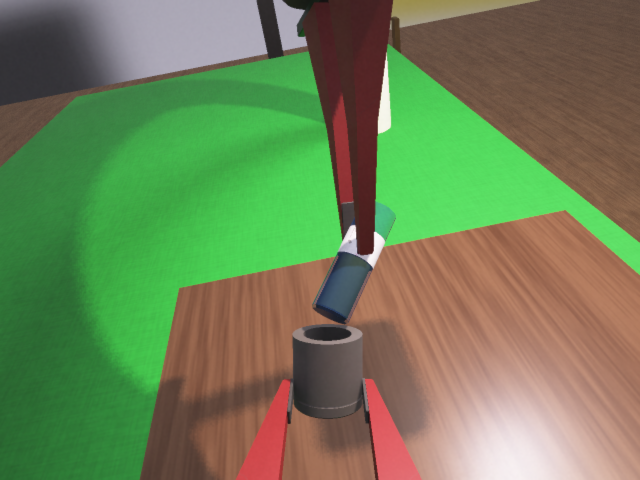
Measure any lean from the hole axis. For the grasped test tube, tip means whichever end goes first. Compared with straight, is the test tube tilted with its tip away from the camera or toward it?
It's tilted with its tip toward the camera.
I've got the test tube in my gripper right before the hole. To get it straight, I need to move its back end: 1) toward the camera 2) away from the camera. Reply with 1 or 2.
1
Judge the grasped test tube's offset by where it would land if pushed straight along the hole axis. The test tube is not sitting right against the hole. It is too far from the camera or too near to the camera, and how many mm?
Too far from the camera, by 2.8 mm.
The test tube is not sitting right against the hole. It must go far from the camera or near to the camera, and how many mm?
Near to the camera, by 2.8 mm.
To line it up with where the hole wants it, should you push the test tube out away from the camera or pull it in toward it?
Pull in
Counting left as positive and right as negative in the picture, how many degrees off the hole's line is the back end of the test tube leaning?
-26°
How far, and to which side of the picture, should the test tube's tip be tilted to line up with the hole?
26° to the right
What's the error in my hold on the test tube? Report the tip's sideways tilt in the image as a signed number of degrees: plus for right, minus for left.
-26°
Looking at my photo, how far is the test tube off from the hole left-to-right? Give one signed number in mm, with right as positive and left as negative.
+0.7 mm
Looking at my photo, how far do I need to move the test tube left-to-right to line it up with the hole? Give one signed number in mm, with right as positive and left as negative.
-0.7 mm
